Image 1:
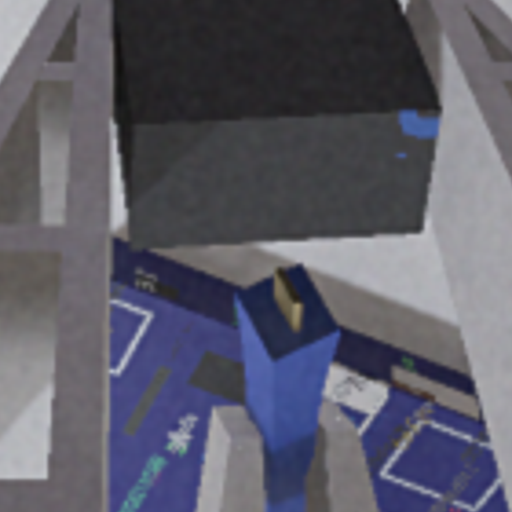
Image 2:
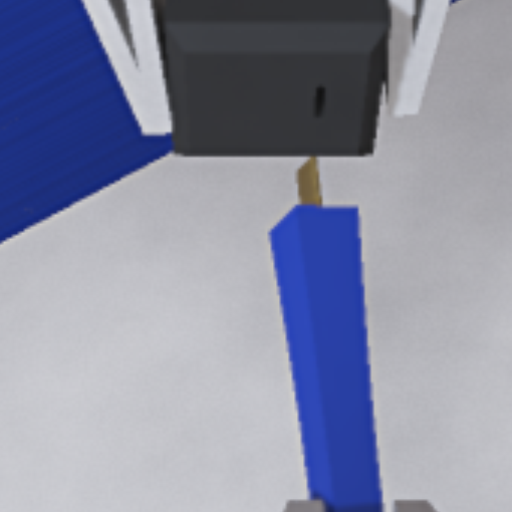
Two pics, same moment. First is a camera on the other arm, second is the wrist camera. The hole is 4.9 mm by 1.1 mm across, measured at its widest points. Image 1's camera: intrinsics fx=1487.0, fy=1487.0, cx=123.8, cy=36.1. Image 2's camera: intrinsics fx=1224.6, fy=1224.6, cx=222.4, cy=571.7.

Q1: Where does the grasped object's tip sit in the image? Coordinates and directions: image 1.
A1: (288, 285)
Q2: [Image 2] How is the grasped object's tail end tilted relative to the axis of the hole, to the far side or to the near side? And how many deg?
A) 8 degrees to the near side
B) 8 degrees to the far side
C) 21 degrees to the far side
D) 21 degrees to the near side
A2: C
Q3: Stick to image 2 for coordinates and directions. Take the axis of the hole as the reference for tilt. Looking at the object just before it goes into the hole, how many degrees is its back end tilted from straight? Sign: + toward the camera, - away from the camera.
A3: -21°
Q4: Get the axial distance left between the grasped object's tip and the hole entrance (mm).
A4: 11.2 mm
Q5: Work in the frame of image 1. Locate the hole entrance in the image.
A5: (314, 183)
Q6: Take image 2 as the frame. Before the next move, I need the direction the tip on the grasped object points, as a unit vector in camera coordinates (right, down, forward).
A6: [-0.11, -0.99, 0.06]
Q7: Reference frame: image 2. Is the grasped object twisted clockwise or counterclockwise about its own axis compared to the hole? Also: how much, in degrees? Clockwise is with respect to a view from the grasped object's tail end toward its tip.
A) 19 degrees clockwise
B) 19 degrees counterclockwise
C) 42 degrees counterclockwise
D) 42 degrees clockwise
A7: A
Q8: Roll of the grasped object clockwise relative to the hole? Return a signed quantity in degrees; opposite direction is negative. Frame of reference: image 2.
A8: +19
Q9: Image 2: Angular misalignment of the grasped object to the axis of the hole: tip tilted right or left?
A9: Left
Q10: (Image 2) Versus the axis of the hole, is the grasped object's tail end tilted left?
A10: No
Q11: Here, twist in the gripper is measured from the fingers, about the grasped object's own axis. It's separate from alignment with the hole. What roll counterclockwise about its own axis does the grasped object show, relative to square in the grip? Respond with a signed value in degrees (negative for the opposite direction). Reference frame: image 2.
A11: -20
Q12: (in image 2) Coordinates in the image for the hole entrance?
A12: (319, 102)
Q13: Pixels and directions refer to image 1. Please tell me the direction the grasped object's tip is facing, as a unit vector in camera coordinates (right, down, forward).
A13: [-0.07, -0.53, -0.84]
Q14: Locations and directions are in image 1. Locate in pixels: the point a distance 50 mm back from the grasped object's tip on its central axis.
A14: (280, 445)
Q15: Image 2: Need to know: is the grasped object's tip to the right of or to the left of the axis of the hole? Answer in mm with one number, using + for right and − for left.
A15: -1.7
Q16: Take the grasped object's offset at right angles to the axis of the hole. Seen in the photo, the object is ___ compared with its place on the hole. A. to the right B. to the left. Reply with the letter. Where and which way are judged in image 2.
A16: B
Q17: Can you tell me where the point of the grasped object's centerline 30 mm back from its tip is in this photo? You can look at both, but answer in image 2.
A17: (337, 427)
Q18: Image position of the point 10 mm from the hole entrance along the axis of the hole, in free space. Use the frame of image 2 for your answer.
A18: (321, 168)
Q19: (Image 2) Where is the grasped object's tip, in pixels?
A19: (306, 164)
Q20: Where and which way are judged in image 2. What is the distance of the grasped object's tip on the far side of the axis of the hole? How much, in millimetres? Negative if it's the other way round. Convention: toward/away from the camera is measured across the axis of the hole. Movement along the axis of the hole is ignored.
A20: -2.1
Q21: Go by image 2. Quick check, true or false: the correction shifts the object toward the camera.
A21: False
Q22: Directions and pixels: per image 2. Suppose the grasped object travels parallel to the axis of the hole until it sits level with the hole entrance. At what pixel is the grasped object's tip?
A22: (304, 89)
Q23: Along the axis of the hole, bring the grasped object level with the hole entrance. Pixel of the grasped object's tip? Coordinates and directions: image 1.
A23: (298, 198)
